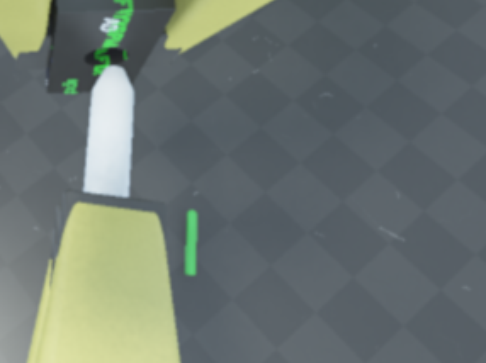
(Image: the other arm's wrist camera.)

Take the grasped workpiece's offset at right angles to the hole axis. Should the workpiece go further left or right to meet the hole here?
left

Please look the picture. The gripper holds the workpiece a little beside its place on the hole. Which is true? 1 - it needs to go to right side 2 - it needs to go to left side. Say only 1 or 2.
2

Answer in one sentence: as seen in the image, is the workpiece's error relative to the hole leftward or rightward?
Its error is rightward.

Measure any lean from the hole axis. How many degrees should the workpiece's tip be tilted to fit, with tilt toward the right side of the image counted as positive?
-8°

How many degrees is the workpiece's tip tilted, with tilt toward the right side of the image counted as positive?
8°

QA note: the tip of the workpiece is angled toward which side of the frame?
Right

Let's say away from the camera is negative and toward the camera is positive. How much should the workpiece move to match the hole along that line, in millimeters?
+2.5 mm
